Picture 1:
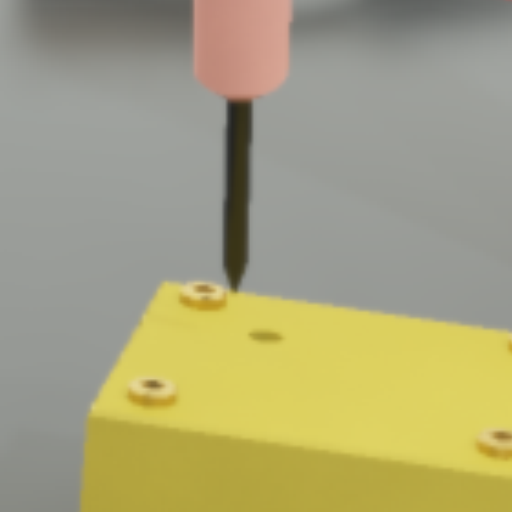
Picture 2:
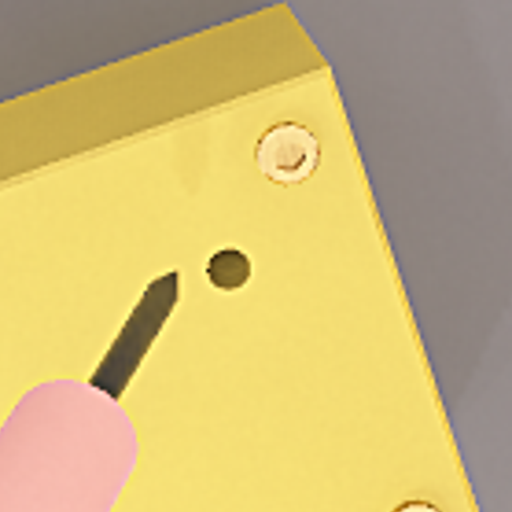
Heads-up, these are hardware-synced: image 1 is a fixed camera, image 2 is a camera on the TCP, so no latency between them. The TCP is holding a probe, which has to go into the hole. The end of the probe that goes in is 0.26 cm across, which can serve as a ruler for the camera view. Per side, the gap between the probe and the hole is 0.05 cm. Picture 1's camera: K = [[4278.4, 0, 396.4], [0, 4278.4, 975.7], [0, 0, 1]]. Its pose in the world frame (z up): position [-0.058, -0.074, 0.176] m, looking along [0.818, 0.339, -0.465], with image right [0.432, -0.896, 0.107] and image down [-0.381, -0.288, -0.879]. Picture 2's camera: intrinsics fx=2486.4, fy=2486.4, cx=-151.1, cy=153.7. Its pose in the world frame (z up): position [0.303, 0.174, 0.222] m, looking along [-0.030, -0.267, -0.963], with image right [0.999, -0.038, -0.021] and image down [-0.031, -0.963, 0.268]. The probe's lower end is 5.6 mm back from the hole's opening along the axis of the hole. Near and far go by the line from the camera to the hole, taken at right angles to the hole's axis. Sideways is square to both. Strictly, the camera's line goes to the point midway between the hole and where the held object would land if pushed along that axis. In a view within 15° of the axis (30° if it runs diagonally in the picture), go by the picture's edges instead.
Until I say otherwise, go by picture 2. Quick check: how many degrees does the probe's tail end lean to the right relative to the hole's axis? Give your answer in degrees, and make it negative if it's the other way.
-22
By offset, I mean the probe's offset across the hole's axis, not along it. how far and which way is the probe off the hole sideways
4.1 mm left
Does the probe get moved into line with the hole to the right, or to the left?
right
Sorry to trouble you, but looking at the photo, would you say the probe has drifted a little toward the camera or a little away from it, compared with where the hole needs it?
toward
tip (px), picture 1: [234, 293]
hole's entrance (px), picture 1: [266, 336]
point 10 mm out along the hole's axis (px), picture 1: [275, 245]
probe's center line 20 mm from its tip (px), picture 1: [238, 138]
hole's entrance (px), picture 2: [228, 269]
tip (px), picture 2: [175, 272]
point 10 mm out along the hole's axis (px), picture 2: [244, 309]
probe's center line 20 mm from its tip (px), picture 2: [107, 384]
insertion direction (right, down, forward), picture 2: [0.02, -0.27, 0.96]
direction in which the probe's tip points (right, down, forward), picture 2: [0.36, -0.37, 0.85]
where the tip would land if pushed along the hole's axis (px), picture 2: [168, 251]
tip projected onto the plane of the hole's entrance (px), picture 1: [229, 344]
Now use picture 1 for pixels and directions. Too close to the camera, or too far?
Too close.
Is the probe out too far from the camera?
No
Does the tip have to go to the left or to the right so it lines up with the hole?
right
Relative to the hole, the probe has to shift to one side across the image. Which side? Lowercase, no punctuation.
right
